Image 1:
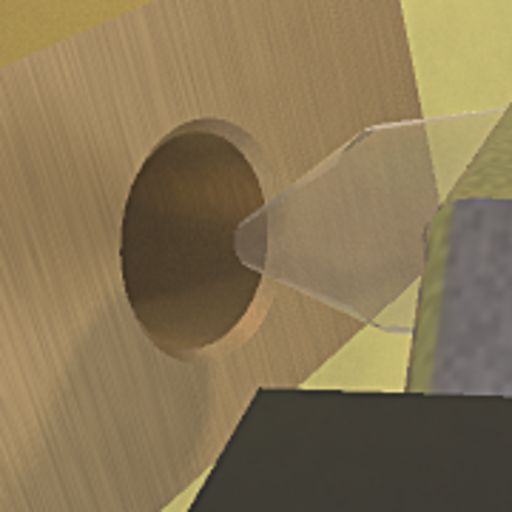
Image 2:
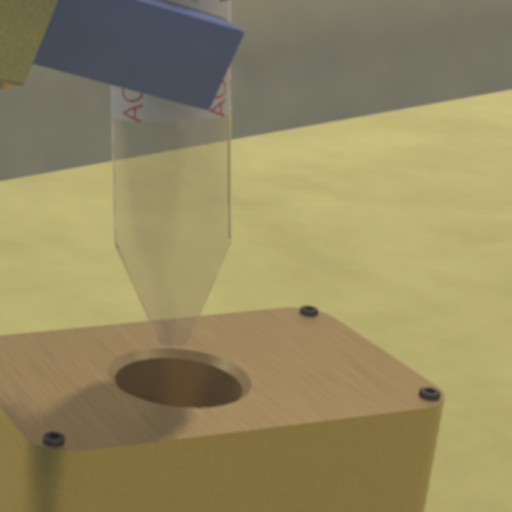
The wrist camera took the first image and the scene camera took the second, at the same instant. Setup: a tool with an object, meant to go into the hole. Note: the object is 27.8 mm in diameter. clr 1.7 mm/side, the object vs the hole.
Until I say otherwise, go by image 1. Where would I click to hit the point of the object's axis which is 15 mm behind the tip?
x=337, y=234
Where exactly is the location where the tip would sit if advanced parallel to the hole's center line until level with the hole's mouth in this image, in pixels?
x=199, y=239
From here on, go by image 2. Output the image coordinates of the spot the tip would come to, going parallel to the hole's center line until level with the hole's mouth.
x=170, y=375
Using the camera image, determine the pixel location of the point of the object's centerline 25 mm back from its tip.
x=172, y=243
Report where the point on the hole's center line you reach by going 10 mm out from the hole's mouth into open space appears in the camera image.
x=182, y=339
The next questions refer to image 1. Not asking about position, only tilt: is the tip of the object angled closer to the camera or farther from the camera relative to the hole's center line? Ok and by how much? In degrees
6° farther
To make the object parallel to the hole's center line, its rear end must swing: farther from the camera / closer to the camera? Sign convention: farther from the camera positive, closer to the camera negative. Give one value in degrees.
6
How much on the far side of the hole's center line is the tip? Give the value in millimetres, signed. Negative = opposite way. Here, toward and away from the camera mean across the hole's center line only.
-2.2
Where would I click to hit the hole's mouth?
x=210, y=240
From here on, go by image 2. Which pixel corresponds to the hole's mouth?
x=179, y=376
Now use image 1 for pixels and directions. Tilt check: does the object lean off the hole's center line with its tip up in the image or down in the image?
Down
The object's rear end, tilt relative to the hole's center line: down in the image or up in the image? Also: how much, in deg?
7° up
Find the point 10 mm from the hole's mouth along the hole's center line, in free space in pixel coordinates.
x=268, y=244
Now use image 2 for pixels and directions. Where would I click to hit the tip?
x=173, y=342
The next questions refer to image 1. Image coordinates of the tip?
x=252, y=243
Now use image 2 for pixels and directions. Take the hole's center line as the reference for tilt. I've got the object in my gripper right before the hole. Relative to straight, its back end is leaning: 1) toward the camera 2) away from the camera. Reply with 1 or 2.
2
